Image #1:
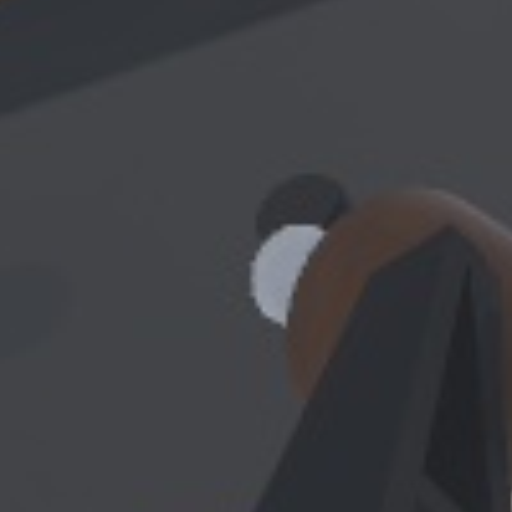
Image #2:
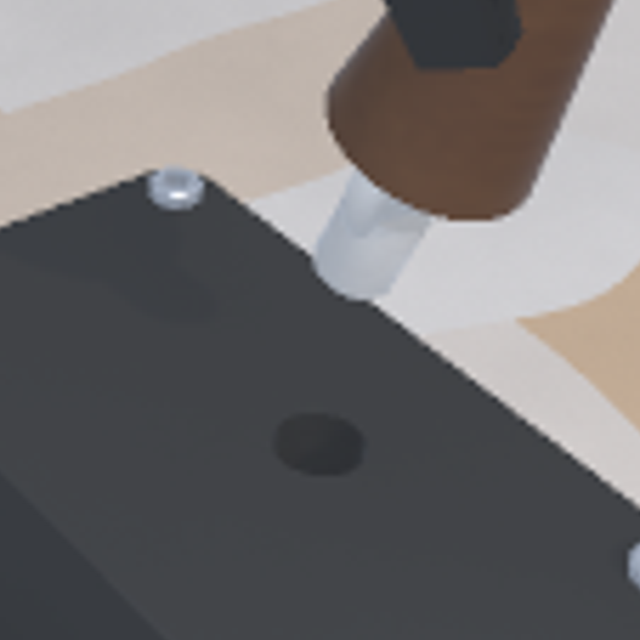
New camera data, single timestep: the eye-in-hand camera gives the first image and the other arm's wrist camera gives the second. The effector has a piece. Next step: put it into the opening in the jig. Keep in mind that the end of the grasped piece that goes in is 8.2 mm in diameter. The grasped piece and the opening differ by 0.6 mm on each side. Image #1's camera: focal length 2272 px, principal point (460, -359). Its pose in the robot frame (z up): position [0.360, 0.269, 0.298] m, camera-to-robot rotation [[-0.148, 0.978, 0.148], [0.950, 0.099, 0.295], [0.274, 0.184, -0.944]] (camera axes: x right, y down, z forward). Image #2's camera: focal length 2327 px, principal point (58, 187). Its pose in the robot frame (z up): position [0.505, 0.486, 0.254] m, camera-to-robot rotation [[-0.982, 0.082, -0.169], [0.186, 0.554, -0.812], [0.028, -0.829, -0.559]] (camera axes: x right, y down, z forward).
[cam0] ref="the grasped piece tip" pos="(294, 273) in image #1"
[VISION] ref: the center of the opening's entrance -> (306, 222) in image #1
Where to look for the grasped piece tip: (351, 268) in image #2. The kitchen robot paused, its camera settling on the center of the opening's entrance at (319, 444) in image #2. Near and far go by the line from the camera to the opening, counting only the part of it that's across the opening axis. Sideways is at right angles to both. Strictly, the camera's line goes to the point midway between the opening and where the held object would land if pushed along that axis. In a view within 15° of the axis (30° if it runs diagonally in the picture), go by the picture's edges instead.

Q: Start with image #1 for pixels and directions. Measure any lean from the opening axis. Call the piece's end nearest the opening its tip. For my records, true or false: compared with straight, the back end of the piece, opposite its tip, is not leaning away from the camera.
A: True

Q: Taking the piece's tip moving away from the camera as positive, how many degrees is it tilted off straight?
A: 5°

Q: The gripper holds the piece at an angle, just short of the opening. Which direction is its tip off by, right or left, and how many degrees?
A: Left, 19 degrees

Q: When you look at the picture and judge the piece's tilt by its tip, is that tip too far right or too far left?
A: The tip is too far left.

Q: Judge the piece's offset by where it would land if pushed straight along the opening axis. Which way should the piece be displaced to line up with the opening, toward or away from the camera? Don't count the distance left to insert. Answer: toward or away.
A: away

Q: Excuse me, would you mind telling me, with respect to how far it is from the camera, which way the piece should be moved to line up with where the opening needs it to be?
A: Farther from the camera

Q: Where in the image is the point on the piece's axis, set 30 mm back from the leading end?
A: (485, 358)

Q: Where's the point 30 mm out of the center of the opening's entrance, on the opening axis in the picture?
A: (386, 385)

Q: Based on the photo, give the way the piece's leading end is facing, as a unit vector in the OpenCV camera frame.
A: [-0.52, 0.03, 0.85]

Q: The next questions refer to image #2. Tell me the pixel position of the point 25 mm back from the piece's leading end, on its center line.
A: (463, 83)

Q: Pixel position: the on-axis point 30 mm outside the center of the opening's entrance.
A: (349, 186)

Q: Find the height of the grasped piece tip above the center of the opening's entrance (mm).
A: 17 mm

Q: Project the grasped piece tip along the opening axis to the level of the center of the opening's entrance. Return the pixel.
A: (334, 407)

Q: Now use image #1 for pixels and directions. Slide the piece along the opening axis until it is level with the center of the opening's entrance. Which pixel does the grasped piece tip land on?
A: (255, 189)

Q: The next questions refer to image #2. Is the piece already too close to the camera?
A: No
